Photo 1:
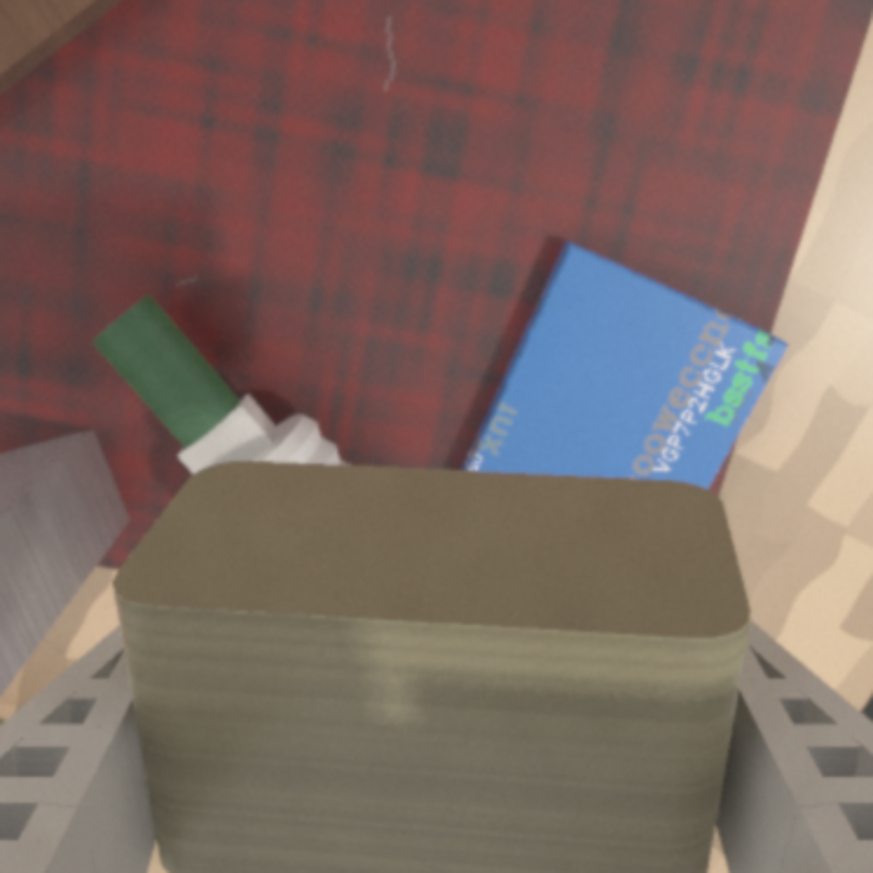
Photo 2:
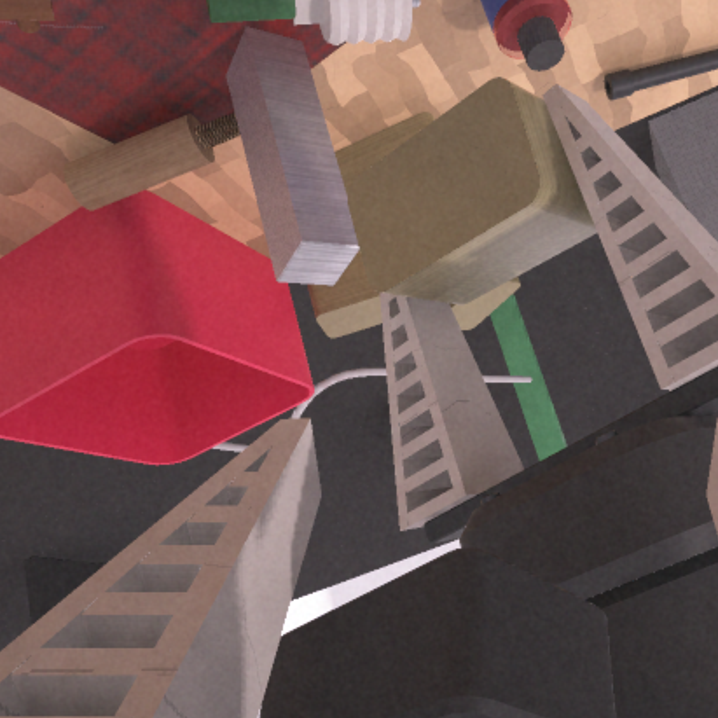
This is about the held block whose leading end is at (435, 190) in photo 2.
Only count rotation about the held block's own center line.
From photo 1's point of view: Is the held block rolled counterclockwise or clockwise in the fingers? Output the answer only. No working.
Clockwise
